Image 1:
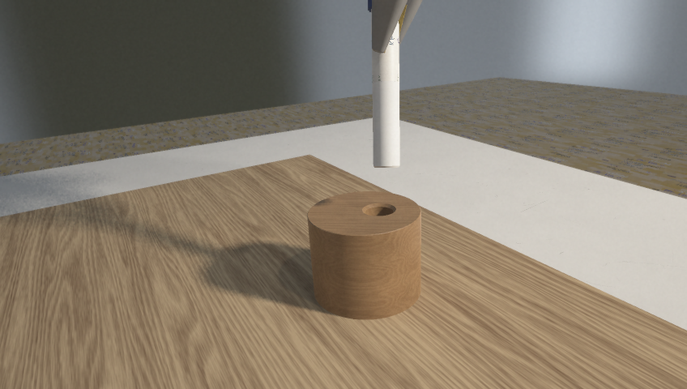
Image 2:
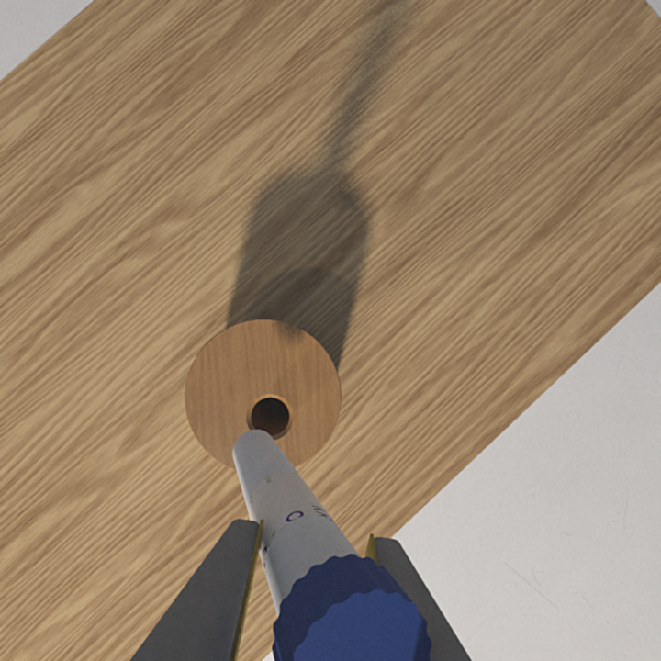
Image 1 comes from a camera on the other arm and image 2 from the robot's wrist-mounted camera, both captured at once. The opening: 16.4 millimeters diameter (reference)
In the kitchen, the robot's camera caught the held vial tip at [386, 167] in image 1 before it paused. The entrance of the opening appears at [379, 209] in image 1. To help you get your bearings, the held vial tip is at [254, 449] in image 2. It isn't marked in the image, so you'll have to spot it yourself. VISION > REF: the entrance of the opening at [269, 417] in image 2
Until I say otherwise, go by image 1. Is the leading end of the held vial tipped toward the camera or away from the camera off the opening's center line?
toward

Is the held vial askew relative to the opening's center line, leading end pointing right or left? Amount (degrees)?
left, 1.0°

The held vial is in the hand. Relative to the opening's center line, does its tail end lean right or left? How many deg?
right, 1.0°

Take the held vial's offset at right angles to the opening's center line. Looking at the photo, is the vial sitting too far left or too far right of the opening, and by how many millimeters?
Too far right, 5 mm

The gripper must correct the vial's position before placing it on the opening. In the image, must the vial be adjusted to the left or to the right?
To the left

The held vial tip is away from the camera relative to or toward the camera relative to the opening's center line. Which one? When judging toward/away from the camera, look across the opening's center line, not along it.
toward
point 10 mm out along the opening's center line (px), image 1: [378, 193]
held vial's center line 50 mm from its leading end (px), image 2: [284, 511]
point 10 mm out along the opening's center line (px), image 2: [267, 423]
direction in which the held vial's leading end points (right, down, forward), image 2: [-0.32, 0.02, 0.95]
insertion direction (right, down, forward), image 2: [-0.04, 0.00, 1.00]
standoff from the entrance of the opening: 26 mm
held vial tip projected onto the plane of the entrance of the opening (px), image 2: [263, 430]
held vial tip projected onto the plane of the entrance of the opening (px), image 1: [387, 211]

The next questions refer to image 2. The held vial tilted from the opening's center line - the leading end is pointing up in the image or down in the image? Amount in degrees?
down, 1.3°

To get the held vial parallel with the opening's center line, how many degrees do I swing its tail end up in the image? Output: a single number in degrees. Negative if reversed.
-1.3
